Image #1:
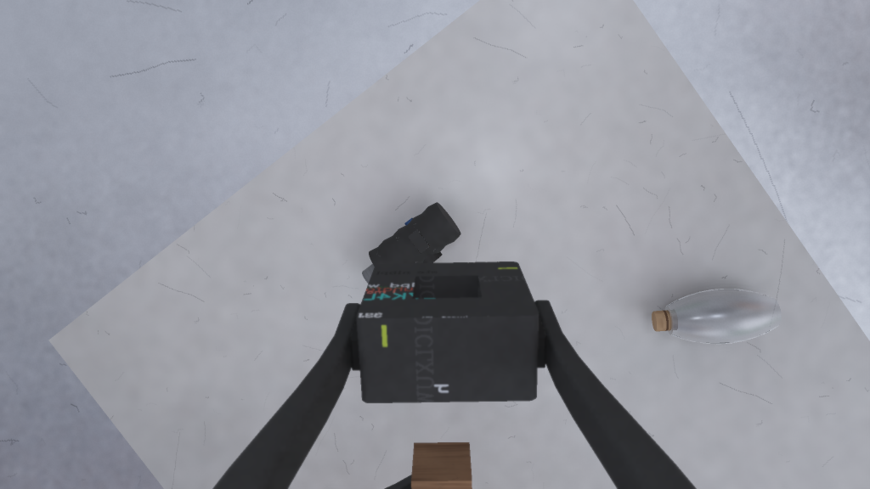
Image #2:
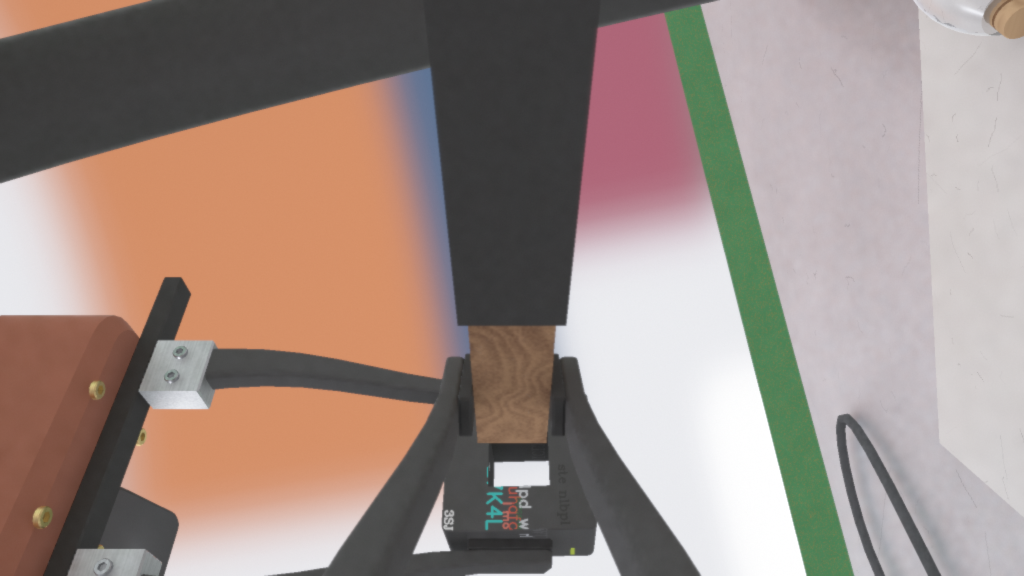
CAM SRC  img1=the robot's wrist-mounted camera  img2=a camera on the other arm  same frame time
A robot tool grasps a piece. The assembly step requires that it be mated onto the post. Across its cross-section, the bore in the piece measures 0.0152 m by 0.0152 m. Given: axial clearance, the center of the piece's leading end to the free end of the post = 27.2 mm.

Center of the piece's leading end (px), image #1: [448, 362]
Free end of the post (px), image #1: [441, 460]
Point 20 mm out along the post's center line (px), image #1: [440, 392]
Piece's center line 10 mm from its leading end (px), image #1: [447, 323]
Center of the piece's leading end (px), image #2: [518, 457]
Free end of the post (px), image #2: [511, 412]
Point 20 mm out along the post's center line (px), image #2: [511, 452]
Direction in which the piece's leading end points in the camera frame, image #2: [-0.05, -0.63, -0.78]
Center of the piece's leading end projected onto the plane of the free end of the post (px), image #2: [519, 403]
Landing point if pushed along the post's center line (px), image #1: [450, 456]
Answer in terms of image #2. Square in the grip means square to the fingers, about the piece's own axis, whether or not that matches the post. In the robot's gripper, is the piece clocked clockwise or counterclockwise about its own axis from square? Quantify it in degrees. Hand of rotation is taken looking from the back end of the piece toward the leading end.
0.0 deg
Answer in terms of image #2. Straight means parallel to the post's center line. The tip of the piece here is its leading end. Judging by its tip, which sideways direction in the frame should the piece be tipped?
Right
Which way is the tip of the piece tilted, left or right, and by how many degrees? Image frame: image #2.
Left, 3.1 degrees
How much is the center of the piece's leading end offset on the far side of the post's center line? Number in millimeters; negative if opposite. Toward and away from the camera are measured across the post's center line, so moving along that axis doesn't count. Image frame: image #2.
2.2
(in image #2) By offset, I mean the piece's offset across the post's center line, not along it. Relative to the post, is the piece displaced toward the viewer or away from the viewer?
Away from the viewer
